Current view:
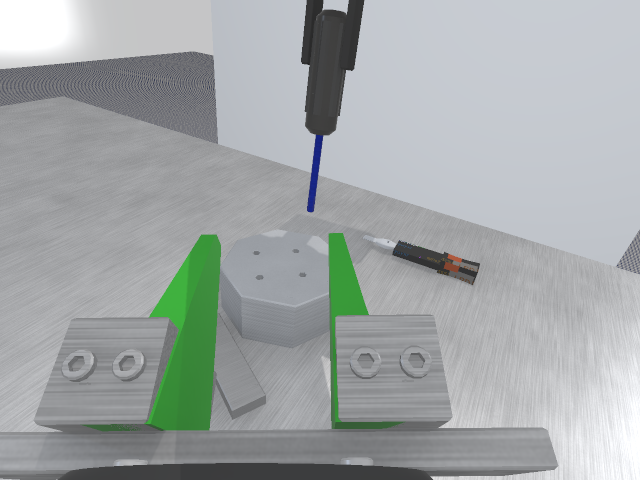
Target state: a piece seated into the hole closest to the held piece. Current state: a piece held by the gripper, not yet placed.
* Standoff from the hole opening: 28 mm
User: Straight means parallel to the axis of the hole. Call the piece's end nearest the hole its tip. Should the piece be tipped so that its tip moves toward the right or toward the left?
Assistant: Its tip should move toward the right.
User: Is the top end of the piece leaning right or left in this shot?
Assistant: Right.
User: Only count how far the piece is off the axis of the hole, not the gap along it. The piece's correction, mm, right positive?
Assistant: -7 mm
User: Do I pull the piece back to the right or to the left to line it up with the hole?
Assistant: left
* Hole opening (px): (295, 250)
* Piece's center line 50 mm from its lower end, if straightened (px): (318, 123)
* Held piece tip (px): (310, 211)
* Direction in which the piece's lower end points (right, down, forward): [-0.12, 0.90, 0.41]
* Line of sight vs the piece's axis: 70.0 degrees
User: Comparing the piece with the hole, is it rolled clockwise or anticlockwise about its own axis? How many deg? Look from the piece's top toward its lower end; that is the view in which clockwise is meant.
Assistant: Can't tell exactly from this view: probably between 60.0 degrees clockwise and 1.0 degrees anticlockwise. I'd look again from closer, or from another side.
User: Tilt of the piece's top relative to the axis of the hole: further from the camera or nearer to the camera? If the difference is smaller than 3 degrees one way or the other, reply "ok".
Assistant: Further
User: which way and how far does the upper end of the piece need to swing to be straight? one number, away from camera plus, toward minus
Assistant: -8.8°
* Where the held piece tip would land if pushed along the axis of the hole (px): (306, 251)
